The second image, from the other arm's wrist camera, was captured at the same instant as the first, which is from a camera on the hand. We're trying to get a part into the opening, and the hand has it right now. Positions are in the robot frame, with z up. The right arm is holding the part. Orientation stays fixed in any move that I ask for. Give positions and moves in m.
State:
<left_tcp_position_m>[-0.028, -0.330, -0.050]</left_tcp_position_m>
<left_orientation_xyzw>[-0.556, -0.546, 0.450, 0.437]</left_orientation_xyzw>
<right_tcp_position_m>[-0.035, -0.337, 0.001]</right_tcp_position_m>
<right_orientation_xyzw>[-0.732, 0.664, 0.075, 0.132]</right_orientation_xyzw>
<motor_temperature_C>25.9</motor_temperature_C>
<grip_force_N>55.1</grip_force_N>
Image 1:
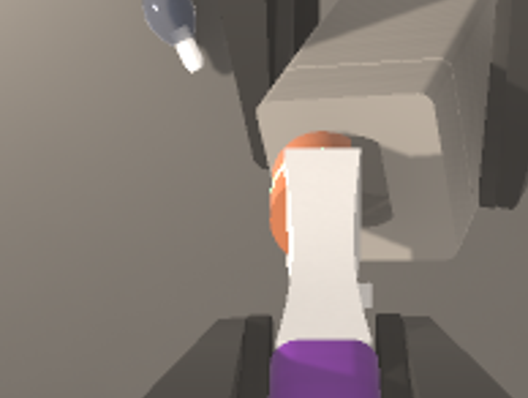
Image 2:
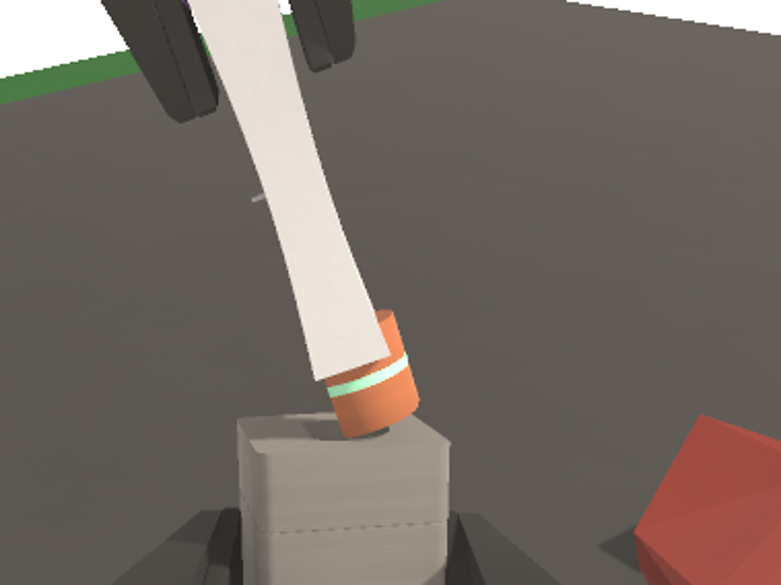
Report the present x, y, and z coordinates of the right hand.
[-0.035, -0.337, 0.001]
